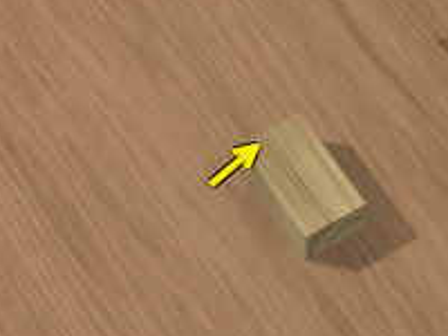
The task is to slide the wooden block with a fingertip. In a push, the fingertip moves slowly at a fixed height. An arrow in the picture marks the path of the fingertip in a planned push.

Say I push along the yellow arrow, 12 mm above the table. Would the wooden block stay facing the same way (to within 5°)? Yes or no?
No
